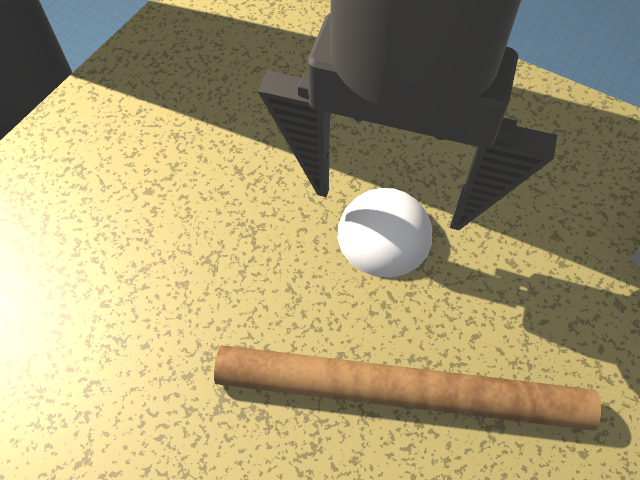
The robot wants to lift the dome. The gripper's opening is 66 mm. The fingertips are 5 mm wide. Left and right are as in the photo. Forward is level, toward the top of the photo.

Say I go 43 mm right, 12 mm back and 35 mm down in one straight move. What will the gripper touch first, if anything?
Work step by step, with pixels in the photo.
Path of the gripper's tip: (388, 209) to (459, 261)
Height above the table: 29 mm to -6 mm
After 18 mm, a finger hits the dome at (351, 211).
Answer: The dome
